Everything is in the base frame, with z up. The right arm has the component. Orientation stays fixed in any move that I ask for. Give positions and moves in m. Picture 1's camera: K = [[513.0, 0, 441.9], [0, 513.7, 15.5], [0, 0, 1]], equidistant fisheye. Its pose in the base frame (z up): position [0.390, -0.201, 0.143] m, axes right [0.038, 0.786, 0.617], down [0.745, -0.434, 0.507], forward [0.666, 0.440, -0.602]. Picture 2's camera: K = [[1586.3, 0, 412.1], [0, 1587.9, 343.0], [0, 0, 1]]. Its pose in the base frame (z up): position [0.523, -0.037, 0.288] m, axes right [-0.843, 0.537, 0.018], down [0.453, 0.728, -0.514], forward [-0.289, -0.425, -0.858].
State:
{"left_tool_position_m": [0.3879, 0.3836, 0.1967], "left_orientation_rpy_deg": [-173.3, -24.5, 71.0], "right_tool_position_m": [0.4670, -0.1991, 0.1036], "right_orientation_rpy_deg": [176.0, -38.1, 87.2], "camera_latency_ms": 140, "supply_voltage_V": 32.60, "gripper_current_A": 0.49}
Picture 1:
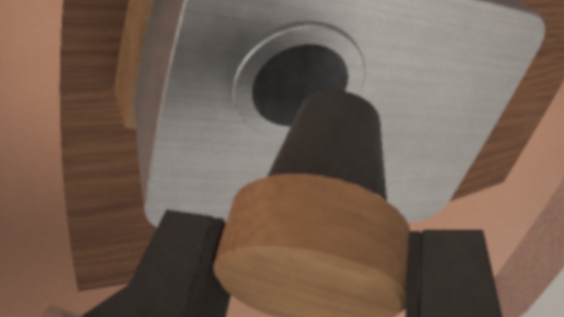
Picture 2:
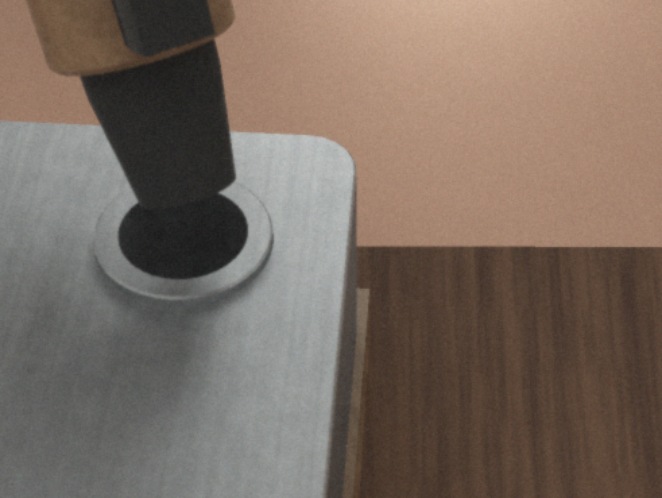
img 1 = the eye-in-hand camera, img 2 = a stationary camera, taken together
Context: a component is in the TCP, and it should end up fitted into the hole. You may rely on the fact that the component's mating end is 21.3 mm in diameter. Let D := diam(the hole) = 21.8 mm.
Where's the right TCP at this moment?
[0.4670, -0.1991, 0.1036]

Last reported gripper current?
0.49 A

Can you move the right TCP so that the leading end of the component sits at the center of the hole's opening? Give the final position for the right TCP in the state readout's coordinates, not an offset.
[0.4683, -0.2013, 0.0901]
